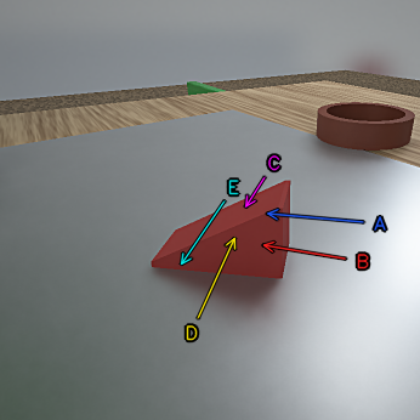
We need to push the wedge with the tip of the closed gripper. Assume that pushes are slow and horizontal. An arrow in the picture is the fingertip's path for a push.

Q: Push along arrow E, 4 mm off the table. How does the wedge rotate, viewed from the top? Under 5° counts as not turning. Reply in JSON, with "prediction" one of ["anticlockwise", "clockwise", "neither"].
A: {"prediction": "anticlockwise"}
